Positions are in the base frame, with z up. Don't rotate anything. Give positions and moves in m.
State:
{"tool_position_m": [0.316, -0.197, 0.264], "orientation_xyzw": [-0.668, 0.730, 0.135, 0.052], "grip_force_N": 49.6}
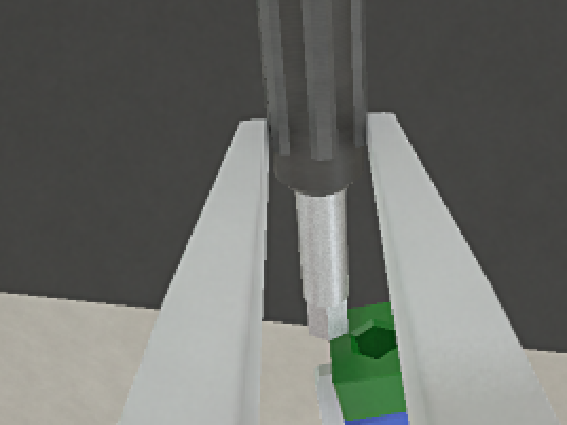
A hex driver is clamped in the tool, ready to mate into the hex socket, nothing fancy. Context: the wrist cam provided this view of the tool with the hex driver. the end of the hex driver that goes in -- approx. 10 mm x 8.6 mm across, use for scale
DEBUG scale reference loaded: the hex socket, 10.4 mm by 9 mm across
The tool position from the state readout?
[0.316, -0.197, 0.264]
